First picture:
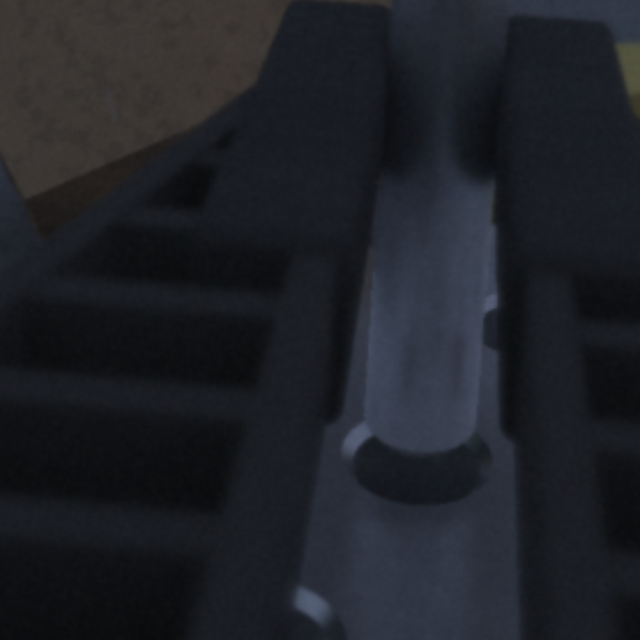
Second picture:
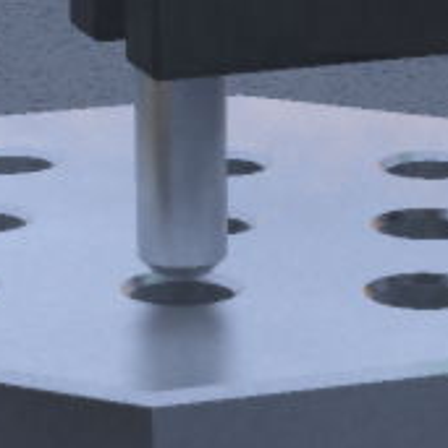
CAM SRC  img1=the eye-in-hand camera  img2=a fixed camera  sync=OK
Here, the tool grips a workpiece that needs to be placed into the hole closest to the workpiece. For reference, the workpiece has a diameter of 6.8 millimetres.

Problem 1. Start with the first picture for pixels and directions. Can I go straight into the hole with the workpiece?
Yes. It's lined up and straight, so slide it straight in.
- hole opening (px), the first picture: (417,456)
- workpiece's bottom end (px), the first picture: (418,434)
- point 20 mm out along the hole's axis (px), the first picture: (438,151)
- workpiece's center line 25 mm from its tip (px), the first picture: (446,46)
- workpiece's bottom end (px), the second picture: (182,267)
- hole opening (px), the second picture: (182,287)
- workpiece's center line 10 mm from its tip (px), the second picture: (180,139)
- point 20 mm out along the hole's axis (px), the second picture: (179,27)
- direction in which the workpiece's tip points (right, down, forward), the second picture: [0.01, 0.95, 0.31]
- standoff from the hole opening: 1.5 mm
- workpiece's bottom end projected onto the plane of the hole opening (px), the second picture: (182,287)
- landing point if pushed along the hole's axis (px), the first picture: (417,456)

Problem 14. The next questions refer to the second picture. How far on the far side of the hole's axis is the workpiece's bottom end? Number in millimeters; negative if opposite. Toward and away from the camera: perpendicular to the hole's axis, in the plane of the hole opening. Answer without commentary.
0.0
